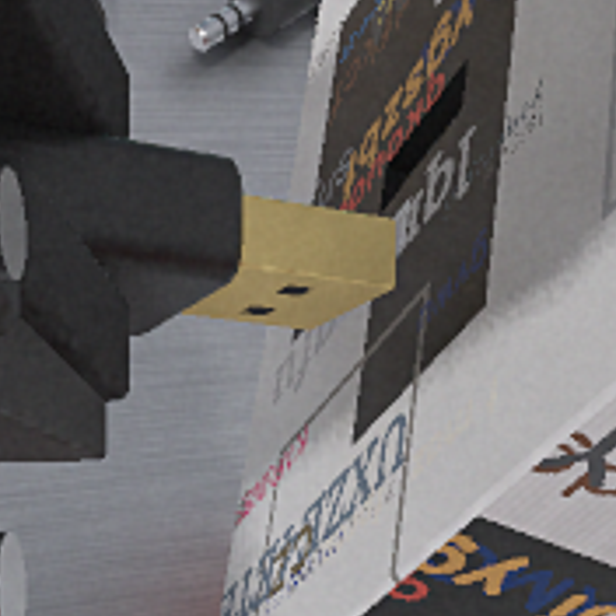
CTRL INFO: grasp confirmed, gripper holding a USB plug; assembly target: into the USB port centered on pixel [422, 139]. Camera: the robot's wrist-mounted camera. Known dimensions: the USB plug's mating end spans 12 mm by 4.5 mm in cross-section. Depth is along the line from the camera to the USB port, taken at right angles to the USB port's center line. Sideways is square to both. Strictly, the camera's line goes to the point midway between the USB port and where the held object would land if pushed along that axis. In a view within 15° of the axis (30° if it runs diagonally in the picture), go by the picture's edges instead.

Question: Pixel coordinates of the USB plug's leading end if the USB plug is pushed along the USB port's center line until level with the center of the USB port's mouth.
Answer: [412, 302]
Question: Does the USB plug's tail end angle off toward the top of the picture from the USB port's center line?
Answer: no
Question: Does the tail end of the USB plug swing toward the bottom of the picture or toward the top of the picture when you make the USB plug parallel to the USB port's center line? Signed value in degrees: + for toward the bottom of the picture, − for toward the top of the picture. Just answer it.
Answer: -11.5
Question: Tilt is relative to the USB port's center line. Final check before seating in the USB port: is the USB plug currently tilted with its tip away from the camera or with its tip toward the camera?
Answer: It is tilted with its tip 12.5° away from the camera.
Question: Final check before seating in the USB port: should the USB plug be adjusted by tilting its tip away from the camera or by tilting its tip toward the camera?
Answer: It should be adjusted by tilting its tip 12.5° toward the camera.
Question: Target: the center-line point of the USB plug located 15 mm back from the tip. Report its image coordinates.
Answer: [143, 246]
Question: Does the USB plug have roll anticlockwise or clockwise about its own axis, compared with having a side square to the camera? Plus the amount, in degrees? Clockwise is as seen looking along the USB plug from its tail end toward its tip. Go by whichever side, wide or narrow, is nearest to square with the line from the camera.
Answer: anticlockwise, 18.2°
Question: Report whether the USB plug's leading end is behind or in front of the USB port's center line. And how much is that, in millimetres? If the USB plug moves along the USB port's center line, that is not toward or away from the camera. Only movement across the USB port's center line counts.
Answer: in front, 12.2 mm
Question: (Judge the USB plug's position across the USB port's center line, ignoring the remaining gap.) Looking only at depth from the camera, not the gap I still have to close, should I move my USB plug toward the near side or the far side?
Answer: Toward the far side.
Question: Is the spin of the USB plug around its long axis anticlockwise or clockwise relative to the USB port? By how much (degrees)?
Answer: clockwise, 17.8°
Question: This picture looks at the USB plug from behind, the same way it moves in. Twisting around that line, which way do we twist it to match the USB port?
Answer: Counterclockwise.
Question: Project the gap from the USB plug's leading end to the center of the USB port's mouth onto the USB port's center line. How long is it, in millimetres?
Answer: 4.6 mm
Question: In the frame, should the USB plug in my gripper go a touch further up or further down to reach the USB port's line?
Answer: up
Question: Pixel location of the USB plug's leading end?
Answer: [352, 277]
